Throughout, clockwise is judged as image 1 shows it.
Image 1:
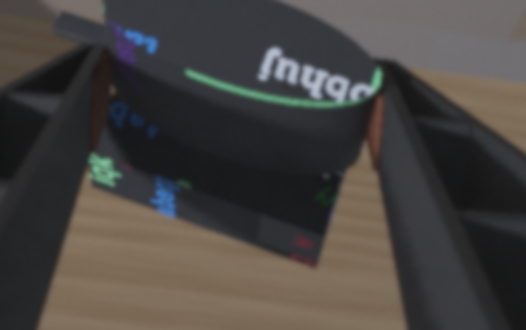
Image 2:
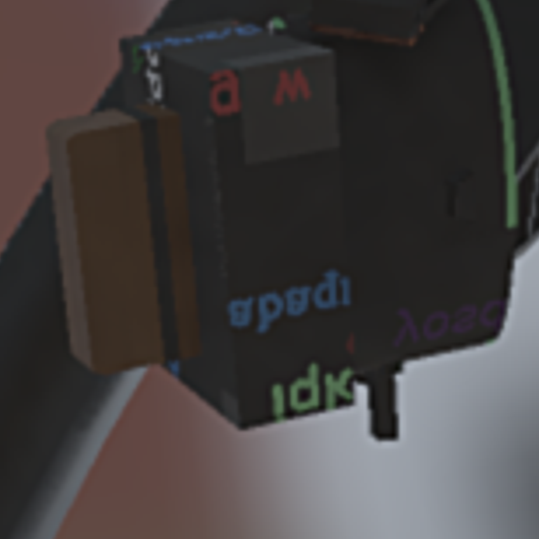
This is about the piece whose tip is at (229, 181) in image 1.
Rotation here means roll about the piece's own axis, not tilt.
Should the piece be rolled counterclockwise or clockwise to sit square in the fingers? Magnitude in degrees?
Counterclockwise, 16.6°
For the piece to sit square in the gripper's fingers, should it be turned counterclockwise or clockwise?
Counterclockwise
